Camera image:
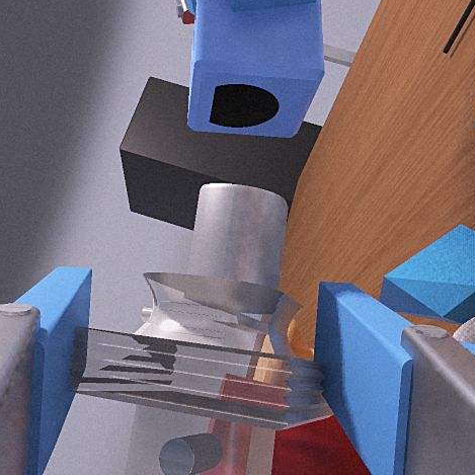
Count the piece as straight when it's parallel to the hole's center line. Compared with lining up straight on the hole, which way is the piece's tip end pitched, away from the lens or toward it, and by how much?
Toward the lens, 7°
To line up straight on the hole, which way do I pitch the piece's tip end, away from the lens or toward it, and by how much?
Away from the lens, 7°
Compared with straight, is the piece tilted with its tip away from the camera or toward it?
It's tilted with its tip toward the camera.
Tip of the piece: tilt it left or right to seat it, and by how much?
Left by 6°
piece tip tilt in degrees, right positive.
6
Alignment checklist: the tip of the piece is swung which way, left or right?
right
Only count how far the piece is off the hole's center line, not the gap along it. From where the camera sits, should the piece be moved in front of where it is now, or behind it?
behind
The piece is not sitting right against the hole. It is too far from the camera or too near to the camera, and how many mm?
Too near to the camera, by 12.3 mm.
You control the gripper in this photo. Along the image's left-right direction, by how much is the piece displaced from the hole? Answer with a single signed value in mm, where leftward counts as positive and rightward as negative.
-1.2 mm
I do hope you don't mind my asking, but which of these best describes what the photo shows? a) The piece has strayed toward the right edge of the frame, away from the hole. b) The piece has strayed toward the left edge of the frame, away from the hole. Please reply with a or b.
a
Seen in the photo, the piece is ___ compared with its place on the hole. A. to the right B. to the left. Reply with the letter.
A
